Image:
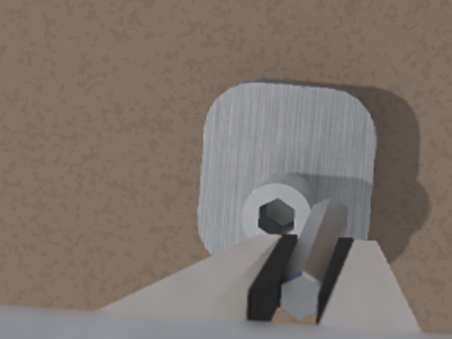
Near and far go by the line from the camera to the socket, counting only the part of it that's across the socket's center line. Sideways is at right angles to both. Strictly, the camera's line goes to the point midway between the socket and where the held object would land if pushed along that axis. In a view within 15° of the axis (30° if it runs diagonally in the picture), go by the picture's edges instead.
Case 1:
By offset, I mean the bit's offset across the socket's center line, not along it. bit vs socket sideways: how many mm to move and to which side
7 mm, left

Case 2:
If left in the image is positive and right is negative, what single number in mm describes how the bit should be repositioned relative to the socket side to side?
+7 mm

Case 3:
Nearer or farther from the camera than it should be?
nearer

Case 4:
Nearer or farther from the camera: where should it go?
farther
